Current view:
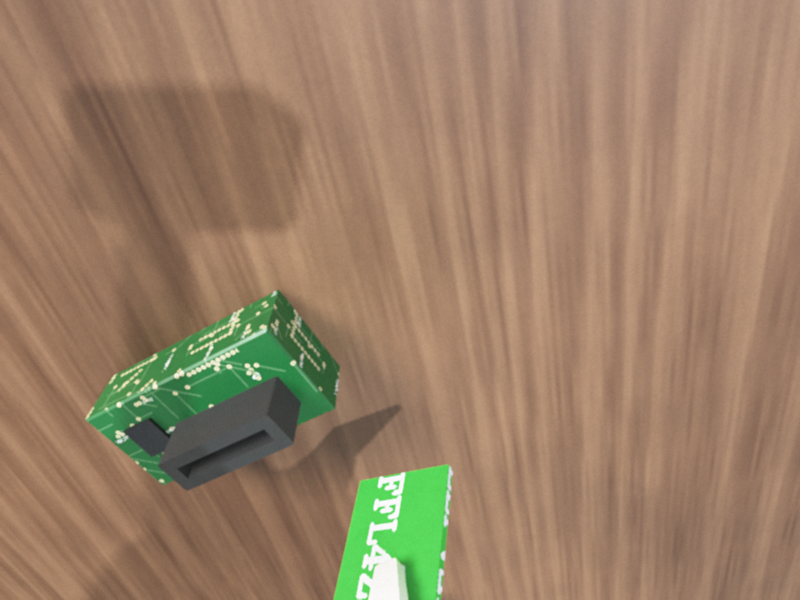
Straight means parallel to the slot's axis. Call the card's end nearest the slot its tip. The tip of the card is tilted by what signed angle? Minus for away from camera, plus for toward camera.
+11°
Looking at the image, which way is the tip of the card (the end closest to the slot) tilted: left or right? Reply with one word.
right
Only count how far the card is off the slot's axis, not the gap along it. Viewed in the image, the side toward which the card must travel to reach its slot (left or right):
Left
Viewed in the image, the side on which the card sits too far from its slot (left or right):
Right
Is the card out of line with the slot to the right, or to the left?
right
